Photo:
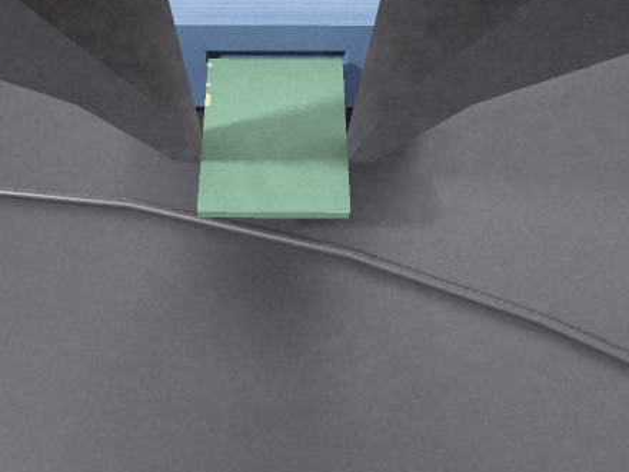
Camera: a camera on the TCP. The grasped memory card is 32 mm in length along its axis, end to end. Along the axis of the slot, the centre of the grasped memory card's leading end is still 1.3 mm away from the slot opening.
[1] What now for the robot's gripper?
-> It's lined up and straight, so slide it straight in.
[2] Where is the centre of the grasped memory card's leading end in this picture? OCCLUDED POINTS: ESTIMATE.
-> (275, 62)
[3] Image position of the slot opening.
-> (276, 58)
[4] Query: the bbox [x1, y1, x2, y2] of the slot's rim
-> [207, 52, 345, 63]
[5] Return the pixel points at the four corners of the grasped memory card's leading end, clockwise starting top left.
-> (208, 58), (342, 58), (341, 66), (209, 65)
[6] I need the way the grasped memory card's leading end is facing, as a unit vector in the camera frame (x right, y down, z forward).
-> [0.01, -0.83, 0.56]
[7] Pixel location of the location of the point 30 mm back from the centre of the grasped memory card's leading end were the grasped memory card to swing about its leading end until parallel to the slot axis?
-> (274, 204)
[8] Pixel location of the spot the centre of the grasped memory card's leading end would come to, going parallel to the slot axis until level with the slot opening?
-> (275, 56)
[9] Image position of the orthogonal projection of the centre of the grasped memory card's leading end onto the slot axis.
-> (276, 63)
